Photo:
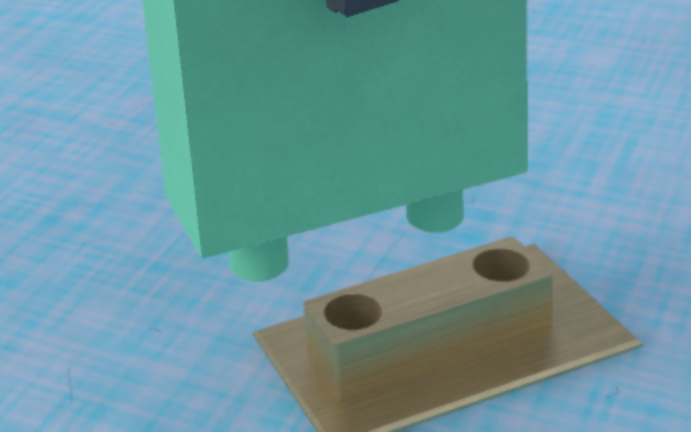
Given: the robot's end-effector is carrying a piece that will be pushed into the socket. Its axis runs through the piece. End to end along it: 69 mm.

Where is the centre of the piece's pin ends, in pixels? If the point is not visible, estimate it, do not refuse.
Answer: [349, 242]
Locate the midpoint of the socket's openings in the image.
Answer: [428, 287]
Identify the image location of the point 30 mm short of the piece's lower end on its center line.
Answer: [337, 66]
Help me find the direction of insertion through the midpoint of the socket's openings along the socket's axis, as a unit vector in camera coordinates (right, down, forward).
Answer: [0.10, 0.92, 0.38]
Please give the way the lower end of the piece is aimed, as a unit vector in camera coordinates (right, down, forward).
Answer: [0.10, 0.92, 0.37]
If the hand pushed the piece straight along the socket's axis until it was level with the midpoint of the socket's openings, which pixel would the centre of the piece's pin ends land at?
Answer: [358, 380]
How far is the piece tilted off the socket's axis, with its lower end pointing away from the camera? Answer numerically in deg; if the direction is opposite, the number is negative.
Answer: -0.4
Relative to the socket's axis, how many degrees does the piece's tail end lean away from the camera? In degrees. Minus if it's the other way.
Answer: 0.4
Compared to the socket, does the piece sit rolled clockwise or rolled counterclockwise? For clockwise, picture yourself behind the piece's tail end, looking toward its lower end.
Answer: Clockwise
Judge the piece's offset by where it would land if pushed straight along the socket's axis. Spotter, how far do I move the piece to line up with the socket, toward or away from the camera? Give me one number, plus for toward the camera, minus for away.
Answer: -24 mm
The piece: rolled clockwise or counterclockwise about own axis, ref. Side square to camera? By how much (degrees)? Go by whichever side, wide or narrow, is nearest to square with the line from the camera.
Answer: Counterclockwise, 21.6°
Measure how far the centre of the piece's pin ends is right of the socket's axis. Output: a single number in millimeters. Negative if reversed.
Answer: -12
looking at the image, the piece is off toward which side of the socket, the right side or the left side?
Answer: the left side
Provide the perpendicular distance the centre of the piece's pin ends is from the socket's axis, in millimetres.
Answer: 27 mm
